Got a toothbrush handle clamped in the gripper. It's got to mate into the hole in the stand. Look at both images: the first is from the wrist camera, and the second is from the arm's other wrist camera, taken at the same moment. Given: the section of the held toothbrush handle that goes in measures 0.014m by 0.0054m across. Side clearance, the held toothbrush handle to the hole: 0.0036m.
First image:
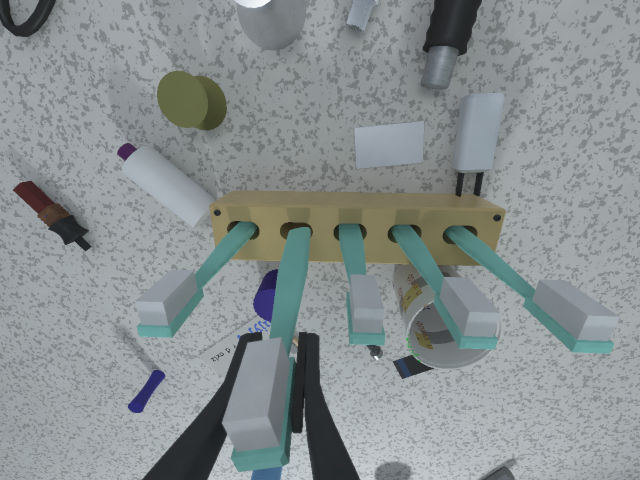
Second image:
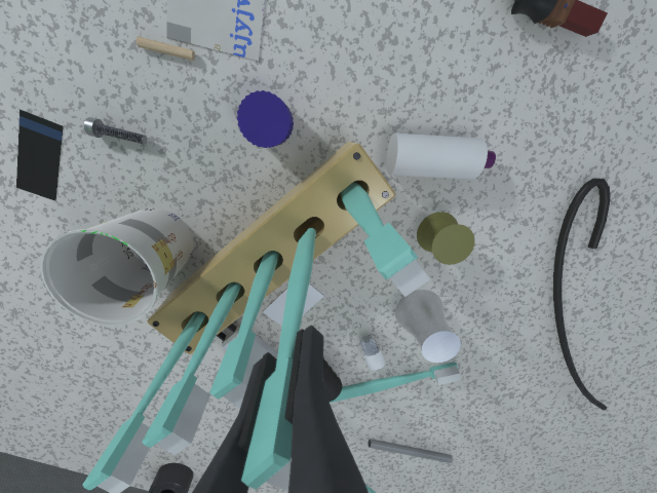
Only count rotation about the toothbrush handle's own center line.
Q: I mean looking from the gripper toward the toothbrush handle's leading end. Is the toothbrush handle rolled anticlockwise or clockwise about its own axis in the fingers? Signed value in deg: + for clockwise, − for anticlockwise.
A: -12.0
